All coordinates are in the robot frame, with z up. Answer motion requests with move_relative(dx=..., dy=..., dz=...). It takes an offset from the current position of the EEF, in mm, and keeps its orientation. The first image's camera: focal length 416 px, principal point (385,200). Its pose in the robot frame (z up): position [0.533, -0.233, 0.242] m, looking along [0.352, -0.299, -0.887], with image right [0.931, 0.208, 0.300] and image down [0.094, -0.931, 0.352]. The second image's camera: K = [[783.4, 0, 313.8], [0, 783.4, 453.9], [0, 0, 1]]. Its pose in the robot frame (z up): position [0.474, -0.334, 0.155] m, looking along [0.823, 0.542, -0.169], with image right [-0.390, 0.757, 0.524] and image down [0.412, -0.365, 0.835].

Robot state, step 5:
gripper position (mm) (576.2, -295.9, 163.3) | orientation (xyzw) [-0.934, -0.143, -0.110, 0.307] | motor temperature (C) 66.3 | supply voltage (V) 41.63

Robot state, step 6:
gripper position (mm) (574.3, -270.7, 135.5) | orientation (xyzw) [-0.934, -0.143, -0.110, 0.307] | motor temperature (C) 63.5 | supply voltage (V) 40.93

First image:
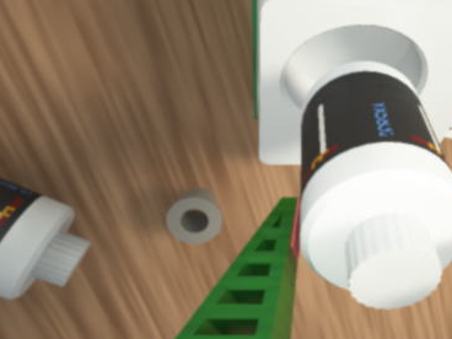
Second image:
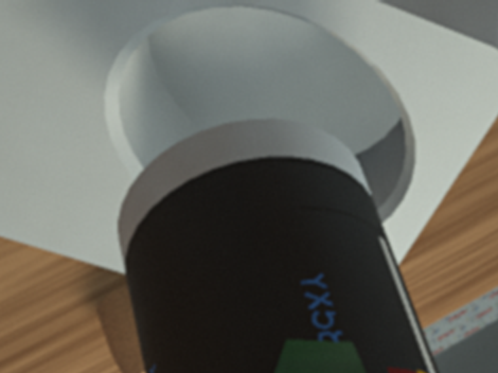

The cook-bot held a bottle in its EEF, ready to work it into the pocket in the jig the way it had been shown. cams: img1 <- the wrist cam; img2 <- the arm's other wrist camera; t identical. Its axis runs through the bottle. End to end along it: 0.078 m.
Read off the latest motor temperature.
63.5 C

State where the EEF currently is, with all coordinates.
(574.3, -270.7, 135.5)
